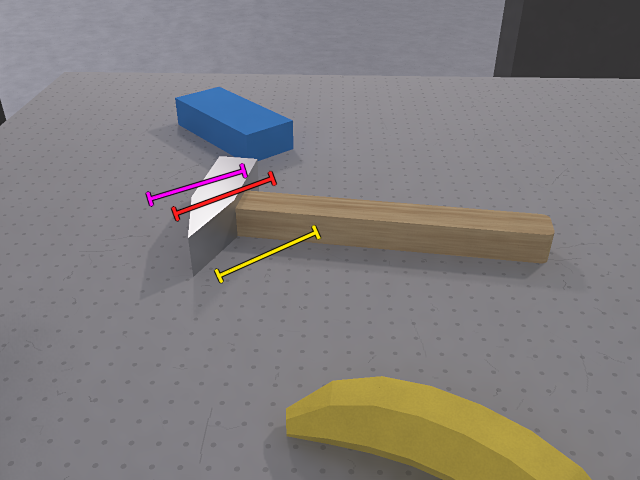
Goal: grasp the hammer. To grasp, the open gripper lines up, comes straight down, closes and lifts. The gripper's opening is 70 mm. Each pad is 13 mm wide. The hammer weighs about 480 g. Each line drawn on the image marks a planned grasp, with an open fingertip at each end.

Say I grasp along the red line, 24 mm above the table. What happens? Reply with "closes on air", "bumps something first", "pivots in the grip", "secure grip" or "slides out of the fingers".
secure grip
